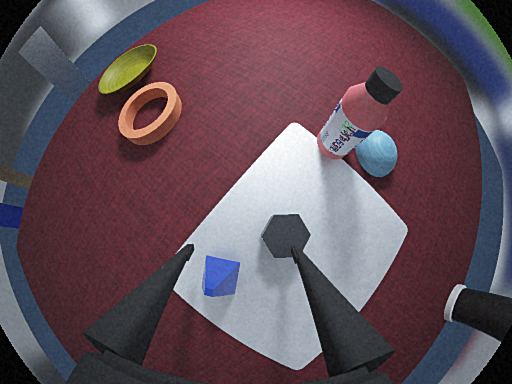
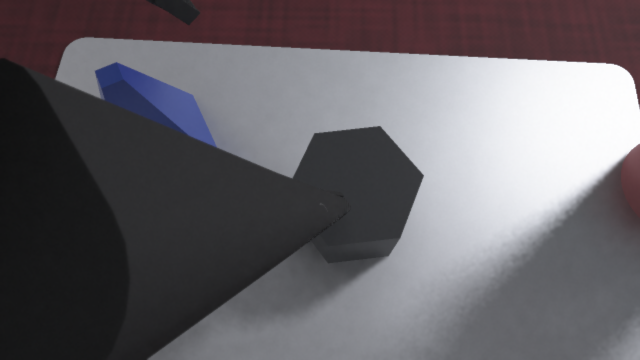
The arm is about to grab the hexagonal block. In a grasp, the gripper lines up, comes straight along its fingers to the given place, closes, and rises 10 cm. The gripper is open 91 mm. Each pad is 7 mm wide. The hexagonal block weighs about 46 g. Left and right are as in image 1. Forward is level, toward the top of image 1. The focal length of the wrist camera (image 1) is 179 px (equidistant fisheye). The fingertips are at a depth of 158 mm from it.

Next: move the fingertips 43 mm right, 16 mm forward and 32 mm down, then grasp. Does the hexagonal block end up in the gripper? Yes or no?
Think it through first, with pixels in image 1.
Open fingertips: (241, 230) and (320, 229)
Their height above the table: 8 mm
Way in: clear.
The fingers overlap it by 28 mm from their tips.
Width at the pads: 49 mm
Once gripped, the pads press on it head-on.
Weight: about 46 g
Center of mass: (284, 235)
The pads can hold that.
Answer: Yes
